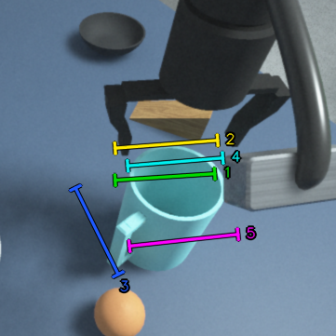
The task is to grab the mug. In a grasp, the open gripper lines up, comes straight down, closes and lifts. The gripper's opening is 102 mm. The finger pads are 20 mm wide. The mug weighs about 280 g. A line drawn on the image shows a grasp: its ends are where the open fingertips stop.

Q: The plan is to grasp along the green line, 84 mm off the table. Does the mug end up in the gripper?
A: Yes.
